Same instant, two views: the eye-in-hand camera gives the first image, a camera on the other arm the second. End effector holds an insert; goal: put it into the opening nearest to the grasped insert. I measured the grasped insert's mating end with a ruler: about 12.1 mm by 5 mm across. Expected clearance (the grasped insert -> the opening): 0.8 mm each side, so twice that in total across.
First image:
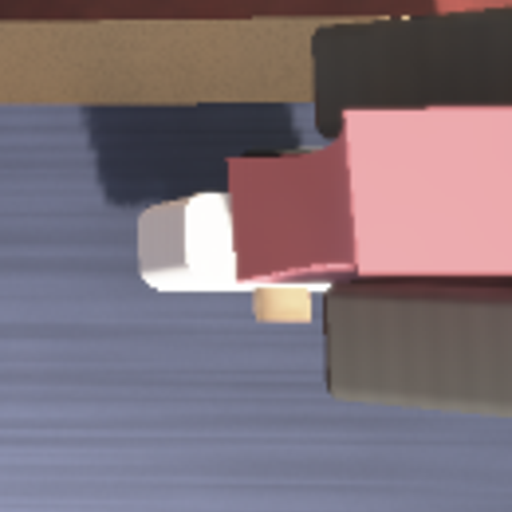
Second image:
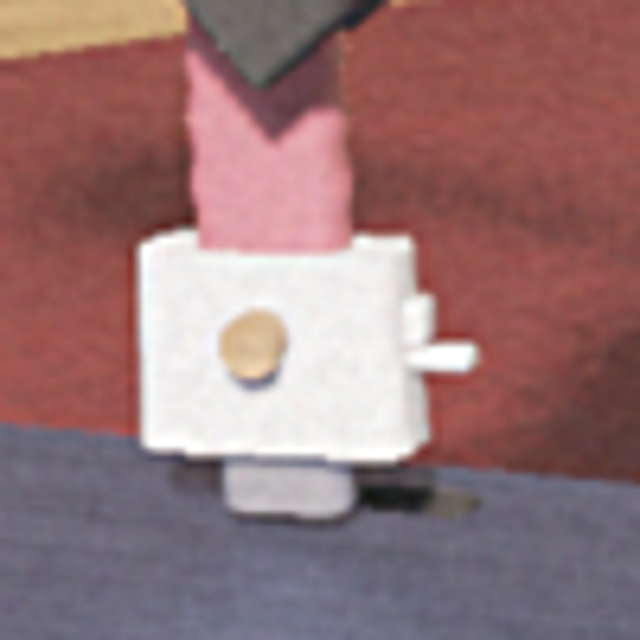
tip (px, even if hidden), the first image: (230, 249)
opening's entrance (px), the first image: (289, 175)
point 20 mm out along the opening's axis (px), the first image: (365, 170)
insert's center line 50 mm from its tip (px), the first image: (413, 219)
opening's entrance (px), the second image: (408, 499)
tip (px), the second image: (290, 505)
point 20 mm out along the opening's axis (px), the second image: (406, 297)
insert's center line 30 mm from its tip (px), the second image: (272, 181)
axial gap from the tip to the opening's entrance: 2 mm
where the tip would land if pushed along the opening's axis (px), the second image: (290, 526)
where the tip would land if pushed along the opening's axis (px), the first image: (223, 249)
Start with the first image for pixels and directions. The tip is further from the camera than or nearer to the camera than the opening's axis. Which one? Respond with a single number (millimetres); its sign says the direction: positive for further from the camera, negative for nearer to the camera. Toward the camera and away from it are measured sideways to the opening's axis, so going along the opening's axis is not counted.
-8
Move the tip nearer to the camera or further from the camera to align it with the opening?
further
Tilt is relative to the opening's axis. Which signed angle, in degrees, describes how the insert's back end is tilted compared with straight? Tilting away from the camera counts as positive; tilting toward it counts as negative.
-3.1°
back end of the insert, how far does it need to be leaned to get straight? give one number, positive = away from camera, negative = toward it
+3.1°
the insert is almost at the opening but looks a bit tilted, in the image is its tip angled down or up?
its tip is angled down.
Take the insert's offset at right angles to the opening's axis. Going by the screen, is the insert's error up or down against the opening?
The error is down on the screen.
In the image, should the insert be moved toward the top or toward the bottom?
Top
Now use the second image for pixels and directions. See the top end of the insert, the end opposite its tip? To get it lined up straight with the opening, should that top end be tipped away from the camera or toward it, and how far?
Toward the camera, 5.5 degrees.
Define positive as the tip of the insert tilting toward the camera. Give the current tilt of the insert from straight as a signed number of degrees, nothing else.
5.5
